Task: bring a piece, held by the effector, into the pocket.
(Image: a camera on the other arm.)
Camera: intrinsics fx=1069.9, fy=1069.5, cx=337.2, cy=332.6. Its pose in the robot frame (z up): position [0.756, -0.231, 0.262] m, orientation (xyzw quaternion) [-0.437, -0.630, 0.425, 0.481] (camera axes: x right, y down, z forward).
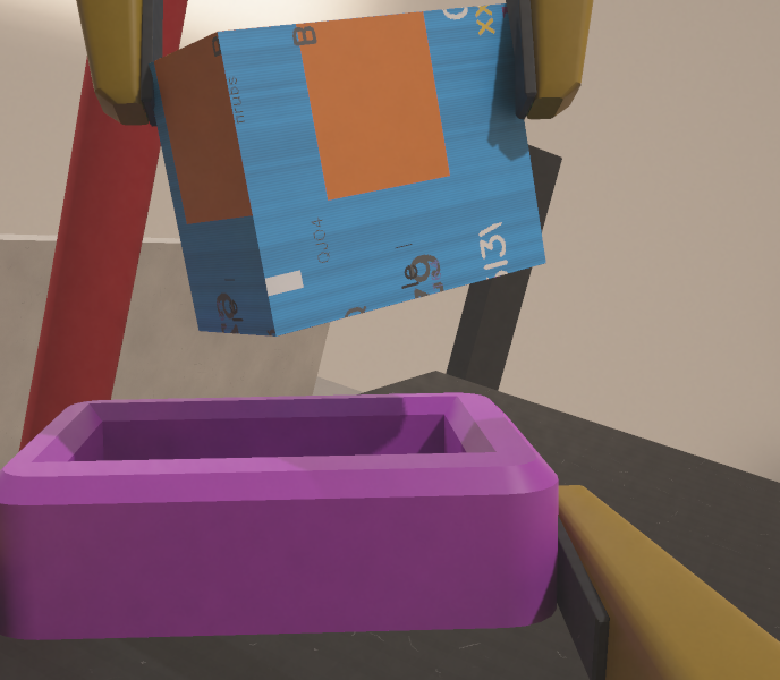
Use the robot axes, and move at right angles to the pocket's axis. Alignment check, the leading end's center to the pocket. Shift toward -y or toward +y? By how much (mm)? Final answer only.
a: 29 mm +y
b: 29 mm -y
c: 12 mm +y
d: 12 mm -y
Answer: d

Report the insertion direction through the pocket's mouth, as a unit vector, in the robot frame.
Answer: [0.00, 0.25, -0.97]

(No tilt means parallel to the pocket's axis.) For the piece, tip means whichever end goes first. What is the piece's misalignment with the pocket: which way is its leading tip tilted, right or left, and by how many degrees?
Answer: Right, 9 degrees

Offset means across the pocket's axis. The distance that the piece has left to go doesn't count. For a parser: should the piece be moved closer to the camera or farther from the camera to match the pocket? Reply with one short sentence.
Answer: It should be moved farther from the camera.

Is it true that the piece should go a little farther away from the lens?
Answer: Yes

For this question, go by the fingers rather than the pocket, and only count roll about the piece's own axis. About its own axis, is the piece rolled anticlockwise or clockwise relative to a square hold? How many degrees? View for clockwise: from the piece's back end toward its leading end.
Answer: Anticlockwise, 31 degrees

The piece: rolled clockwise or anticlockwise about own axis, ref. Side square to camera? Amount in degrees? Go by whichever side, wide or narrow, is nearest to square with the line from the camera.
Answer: Anticlockwise, 34 degrees

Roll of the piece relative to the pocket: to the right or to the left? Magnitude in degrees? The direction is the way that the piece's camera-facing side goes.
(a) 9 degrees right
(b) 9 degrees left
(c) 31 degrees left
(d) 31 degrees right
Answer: d

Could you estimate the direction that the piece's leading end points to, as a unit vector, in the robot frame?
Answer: [-0.04, 0.41, -0.91]
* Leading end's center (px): [375, 296]
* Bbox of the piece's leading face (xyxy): [198, 263, 546, 336]
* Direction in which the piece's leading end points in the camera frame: [0.18, 0.97, 0.15]
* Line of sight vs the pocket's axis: 77 degrees
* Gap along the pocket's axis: 15 mm
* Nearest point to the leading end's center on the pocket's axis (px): [266, 296]
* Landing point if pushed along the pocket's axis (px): [376, 426]
